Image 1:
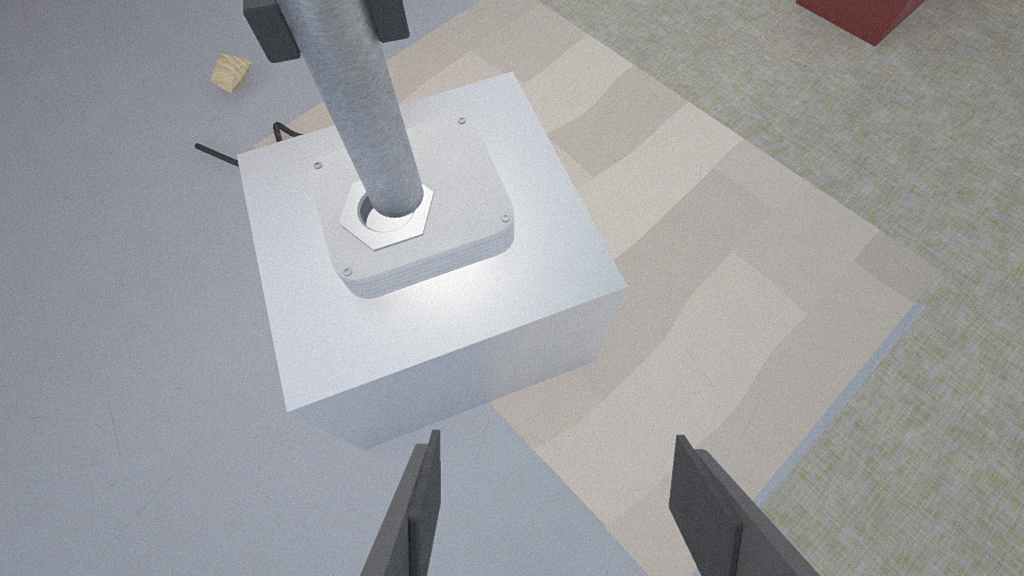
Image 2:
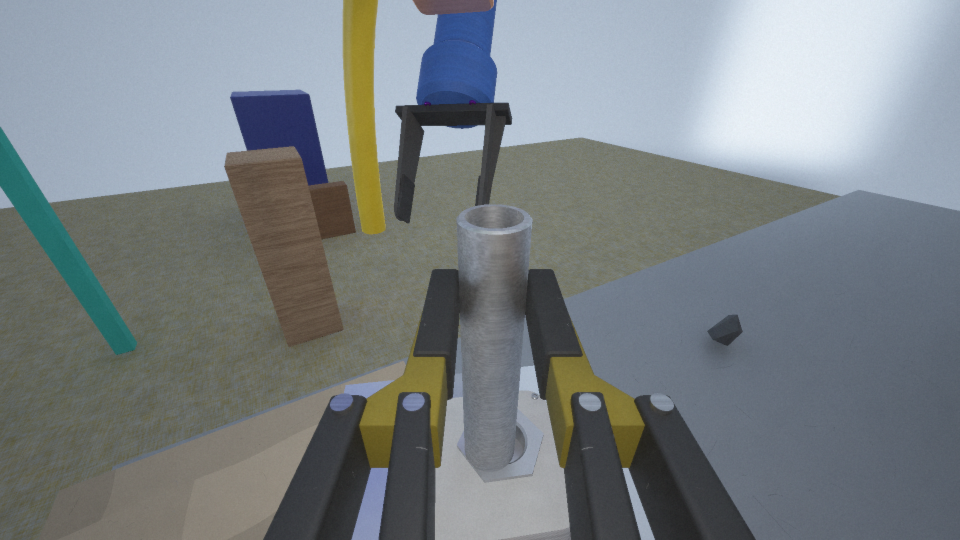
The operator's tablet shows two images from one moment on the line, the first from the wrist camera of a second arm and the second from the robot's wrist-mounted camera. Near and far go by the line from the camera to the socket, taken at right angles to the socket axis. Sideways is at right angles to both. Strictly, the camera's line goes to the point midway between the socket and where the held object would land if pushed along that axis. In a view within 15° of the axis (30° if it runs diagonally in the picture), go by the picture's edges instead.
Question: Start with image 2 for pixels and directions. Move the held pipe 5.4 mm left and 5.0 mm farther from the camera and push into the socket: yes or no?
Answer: No. That move goes the wrong way. Shift the held pipe 5.4 mm right and 5.0 mm farther from the camera. Then push it straight in.
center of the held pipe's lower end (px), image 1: (397, 195)
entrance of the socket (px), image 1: (386, 207)
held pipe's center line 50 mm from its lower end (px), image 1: (366, 114)
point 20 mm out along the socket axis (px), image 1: (374, 179)
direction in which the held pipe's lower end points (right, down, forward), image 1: [0.03, 0.42, 0.91]
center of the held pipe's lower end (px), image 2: (489, 447)
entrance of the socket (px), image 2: (500, 438)
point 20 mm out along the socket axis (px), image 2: (502, 412)
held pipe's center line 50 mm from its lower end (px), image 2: (491, 372)
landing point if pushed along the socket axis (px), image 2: (489, 447)
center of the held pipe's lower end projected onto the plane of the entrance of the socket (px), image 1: (397, 196)
